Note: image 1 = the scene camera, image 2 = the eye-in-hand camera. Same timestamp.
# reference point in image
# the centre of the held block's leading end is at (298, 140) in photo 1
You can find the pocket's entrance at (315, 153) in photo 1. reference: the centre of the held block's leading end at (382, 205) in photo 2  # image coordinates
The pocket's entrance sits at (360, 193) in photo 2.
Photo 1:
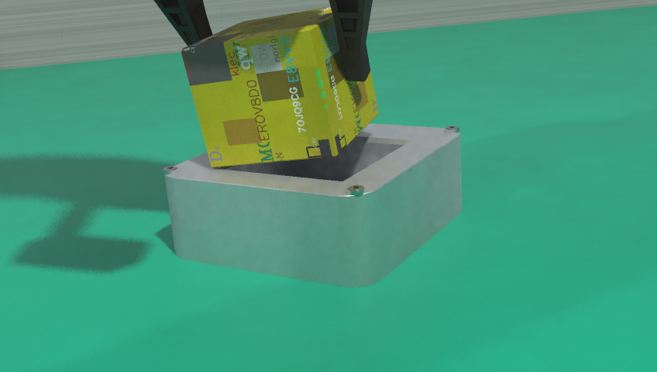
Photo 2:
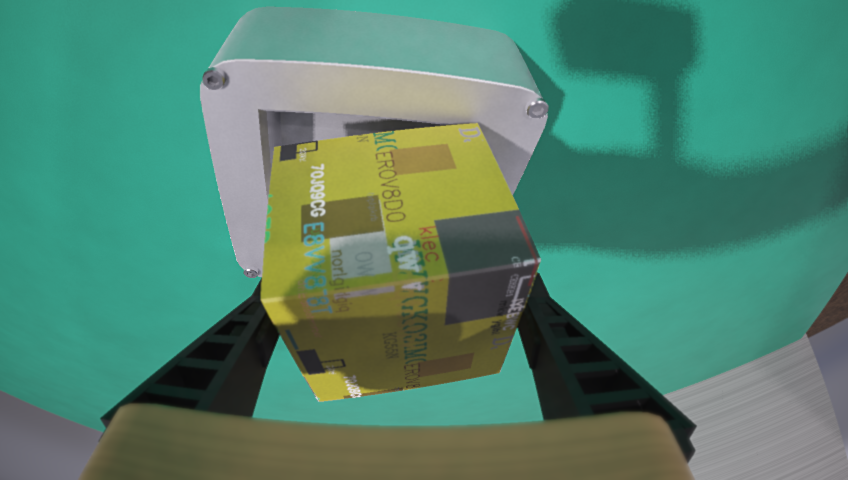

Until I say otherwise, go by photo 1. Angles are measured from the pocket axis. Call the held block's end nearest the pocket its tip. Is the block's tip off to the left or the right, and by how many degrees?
The right, 7.4°

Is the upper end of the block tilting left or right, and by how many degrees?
Left, 7.4 degrees

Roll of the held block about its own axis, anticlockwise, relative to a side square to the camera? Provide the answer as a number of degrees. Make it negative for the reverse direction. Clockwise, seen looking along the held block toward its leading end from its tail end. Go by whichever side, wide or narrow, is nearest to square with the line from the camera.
-25.8

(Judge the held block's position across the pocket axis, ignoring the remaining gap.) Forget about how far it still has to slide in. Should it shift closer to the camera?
Yes

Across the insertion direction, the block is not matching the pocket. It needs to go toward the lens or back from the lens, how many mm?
Toward the lens, 2.6 mm.

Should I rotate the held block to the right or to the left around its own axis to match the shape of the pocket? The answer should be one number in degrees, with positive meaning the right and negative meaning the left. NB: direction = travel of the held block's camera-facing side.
-9.7
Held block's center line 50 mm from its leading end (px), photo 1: (272, 27)
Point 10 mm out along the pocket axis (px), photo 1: (313, 131)
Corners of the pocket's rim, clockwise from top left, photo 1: (219, 167), (294, 133), (406, 140), (340, 179)
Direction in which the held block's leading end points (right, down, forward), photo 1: [0.20, 0.93, 0.31]
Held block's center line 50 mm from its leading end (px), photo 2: (407, 344)
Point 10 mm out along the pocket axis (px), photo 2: (360, 216)
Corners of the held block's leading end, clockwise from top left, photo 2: (274, 145), (477, 122), (463, 250), (311, 271)
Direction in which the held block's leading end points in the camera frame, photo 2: [-0.18, -0.74, 0.64]
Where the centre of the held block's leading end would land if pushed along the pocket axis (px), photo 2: (382, 191)
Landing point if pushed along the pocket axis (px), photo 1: (299, 153)

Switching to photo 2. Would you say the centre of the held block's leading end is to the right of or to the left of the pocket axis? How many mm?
Right, 7.1 mm

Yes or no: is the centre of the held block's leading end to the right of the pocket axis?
Yes
